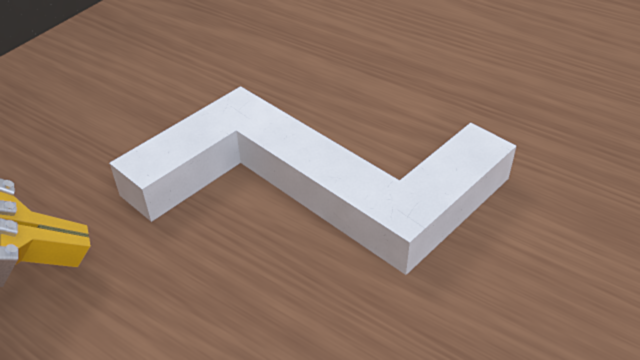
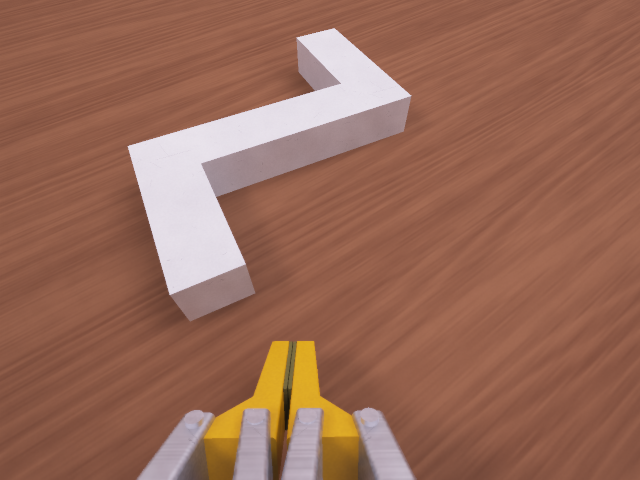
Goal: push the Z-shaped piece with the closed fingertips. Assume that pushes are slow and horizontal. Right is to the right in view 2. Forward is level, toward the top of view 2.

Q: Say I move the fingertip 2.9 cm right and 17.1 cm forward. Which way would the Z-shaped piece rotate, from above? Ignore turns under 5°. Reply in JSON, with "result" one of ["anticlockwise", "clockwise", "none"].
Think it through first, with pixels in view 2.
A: The push goes from [293, 359] to [351, 85].
In view 2, it goes mostly up.
The center of mass is at [280, 138]. Projected to the push's height, it's at [279, 133].
The push's line passes right of the center of mass.
Pushing up, right of the center of mass, turns it counterclockwise.
Answer: {"result": "anticlockwise"}

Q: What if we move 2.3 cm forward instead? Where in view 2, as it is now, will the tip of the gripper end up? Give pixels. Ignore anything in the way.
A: [296, 300]

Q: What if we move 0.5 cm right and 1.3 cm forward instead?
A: [309, 324]

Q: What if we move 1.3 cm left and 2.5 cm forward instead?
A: [262, 296]

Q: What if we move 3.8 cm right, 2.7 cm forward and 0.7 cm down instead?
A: [390, 299]
